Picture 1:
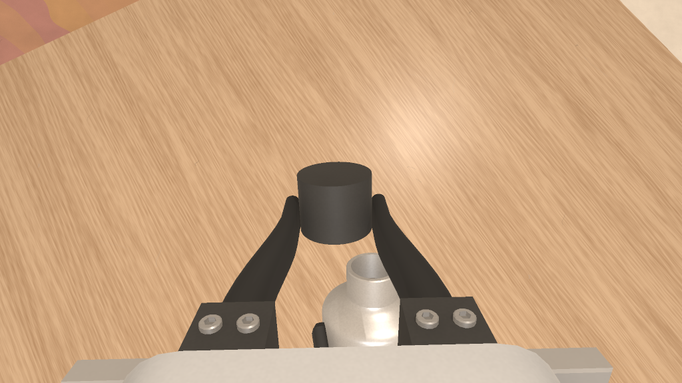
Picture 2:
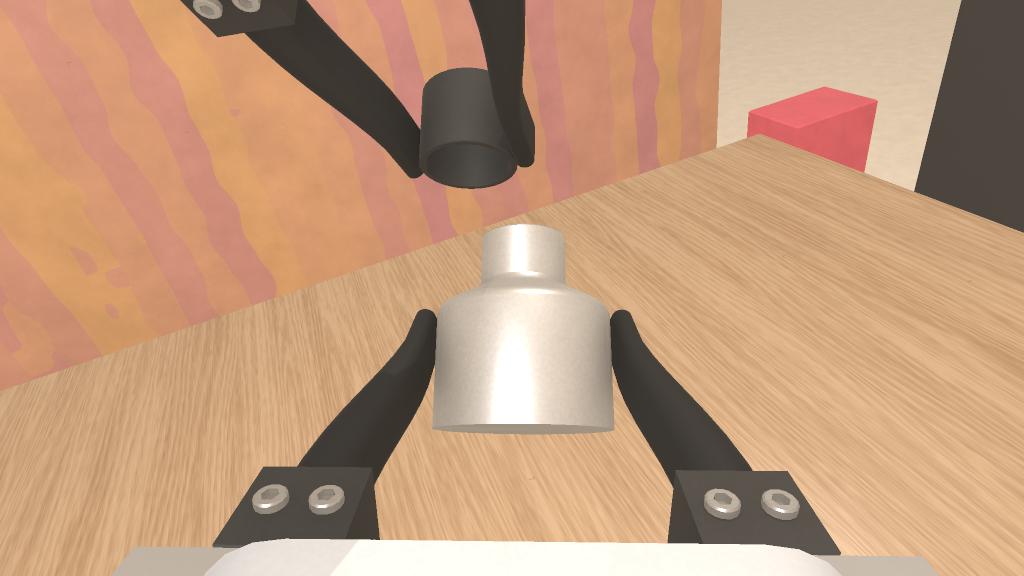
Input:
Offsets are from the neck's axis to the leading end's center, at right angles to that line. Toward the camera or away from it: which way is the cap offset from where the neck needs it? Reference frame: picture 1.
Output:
Toward

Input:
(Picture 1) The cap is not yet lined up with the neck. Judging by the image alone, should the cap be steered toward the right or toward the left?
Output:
Toward the right

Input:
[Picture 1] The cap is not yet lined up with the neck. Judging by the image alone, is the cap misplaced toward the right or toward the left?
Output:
Toward the left
